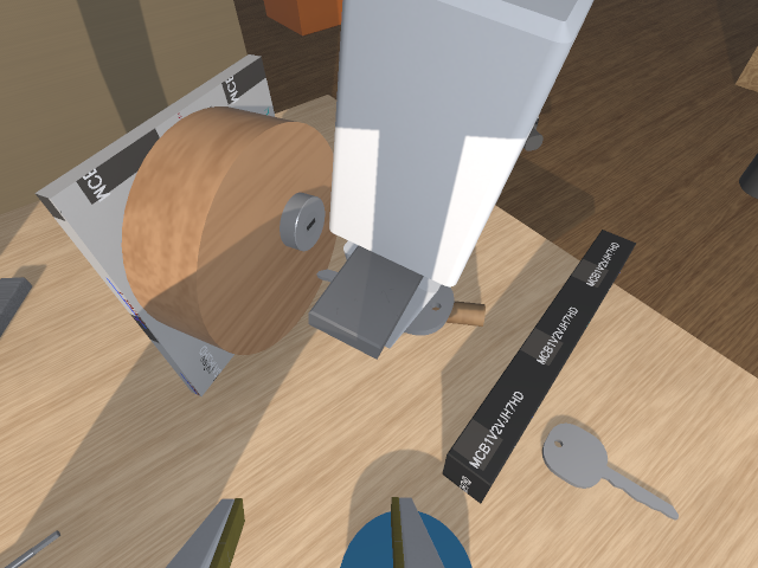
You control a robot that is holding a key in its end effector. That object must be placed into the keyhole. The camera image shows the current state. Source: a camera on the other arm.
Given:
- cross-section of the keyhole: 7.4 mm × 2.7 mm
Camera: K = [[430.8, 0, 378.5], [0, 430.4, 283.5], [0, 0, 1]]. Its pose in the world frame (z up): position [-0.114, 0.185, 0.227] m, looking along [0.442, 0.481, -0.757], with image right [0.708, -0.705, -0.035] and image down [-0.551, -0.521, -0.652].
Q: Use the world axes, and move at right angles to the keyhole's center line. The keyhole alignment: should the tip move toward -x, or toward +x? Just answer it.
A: +x

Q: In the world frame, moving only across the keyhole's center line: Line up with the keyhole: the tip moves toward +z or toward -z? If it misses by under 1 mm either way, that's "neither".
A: +z

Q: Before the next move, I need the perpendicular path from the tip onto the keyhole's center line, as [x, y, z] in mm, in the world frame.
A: [20.4, 7.6, 5.7]

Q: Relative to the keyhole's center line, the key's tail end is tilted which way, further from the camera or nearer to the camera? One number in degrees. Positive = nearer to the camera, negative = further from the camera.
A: 4.7

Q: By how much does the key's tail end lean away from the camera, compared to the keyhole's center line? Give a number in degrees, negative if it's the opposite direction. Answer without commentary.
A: -4.7

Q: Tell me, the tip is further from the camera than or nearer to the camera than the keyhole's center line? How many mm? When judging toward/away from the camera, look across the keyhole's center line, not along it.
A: Nearer, 9.5 mm

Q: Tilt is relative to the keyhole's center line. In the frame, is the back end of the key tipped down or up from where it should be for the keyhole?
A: up

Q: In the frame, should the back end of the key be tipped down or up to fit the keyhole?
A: down

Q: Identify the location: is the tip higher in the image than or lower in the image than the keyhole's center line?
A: Lower

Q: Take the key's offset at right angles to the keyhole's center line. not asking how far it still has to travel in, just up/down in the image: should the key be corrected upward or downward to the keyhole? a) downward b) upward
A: b

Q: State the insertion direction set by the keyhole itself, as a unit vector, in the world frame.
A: [-0.35, 0.94, 0.00]

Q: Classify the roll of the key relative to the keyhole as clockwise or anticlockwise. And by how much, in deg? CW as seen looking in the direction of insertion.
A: Hard to tell from this view: somewhere between 16.0° clockwise and 21.0° anticlockwise. A closer look or another angle would help.

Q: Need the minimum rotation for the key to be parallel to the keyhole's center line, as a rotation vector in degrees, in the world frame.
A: [5, 2, 1]

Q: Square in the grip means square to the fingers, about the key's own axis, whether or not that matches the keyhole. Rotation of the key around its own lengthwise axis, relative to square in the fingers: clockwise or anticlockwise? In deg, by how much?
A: Hard to tell from this view: probably between 23.0° clockwise and 13.0° anticlockwise. A closer look or another angle would help.

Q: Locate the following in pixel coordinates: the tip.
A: [318, 274]

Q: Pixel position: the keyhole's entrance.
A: [311, 224]

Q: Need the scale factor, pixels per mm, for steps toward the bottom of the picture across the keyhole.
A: 2.1

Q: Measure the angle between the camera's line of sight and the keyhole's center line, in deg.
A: 61.8°

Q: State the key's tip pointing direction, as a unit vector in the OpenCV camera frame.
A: [-0.89, -0.26, 0.38]

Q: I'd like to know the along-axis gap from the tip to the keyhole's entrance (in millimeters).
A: 15.5 mm

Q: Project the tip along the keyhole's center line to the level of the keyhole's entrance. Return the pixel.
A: [288, 264]
